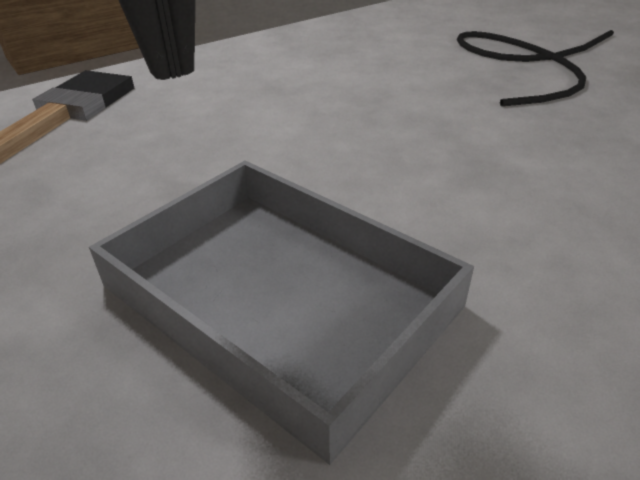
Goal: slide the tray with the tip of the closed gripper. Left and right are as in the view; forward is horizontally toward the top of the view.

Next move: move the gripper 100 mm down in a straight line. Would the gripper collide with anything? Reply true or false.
false
